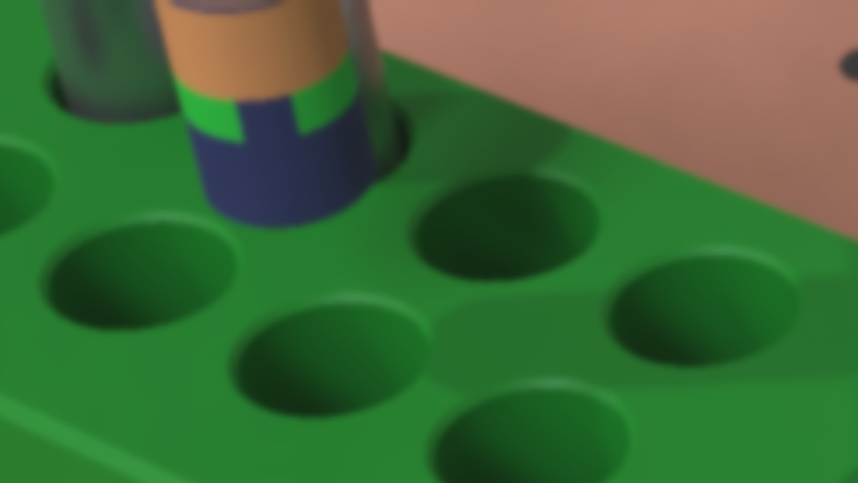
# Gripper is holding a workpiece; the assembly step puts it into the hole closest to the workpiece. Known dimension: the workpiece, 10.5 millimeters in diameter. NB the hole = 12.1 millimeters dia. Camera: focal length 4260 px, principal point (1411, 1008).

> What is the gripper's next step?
It's lined up and straight, so slide it straight in.
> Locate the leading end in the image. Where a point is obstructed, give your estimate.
(291, 182)
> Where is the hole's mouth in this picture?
(331, 354)
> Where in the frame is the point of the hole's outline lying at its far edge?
(318, 299)
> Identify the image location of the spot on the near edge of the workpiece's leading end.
(302, 229)
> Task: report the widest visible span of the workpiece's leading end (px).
167 px
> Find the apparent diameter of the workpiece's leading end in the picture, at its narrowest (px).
93 px
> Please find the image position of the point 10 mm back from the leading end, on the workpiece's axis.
(258, 43)
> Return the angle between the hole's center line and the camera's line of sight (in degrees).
54.1°
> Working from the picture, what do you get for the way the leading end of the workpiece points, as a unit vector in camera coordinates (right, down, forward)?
[0.01, 0.69, 0.72]
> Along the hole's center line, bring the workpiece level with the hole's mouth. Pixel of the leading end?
(332, 354)
